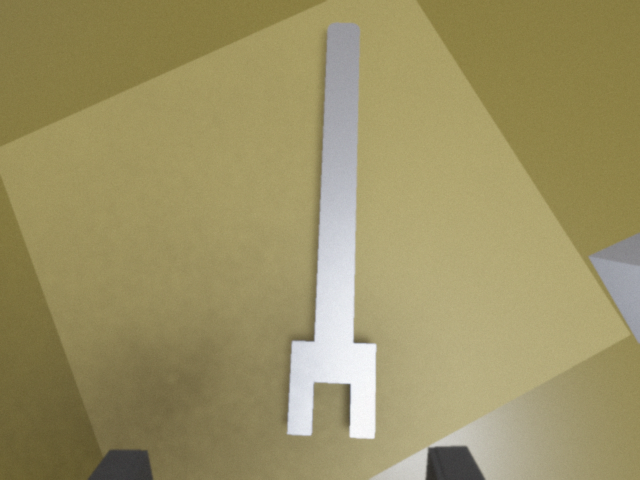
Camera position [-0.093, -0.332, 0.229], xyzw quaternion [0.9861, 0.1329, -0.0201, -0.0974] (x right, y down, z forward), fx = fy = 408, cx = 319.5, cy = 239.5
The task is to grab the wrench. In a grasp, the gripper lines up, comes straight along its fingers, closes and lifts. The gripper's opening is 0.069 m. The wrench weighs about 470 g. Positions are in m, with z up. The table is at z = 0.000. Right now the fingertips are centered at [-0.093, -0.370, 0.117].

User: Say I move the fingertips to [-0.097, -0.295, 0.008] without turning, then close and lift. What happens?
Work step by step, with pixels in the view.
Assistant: Open fingertips: [274, 253] and [400, 251]
Their height above the table: 0.008 m
Way in: clear.
The fingers overlap it by 0.008 m from their tips.
Width at the pads: 0.019 m
Once gripped, the pads press on it about 5° from head-on.
Weight: about 470 g
Center of mass: [337, 229]
The pads can hold that.
Answer: It's held firmly, and lifts cleanly.

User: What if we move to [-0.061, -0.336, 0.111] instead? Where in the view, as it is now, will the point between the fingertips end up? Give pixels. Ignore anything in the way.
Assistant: [434, 367]
